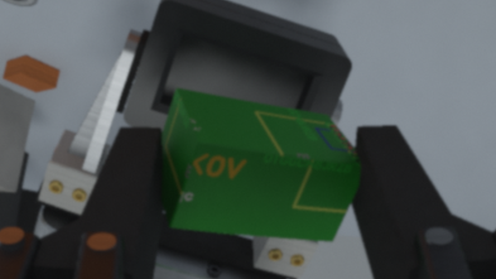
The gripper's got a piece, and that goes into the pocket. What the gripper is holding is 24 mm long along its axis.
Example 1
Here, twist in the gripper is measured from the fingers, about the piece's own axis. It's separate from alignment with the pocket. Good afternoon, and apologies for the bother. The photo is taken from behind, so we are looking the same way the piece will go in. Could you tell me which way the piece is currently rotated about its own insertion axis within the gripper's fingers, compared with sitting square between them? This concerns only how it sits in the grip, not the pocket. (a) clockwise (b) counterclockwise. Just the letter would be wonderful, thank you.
a
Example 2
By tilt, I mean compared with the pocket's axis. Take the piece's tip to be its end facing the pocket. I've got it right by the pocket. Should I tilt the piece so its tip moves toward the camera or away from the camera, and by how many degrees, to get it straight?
Tip away from the camera, 7°
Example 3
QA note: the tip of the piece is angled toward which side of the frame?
Left
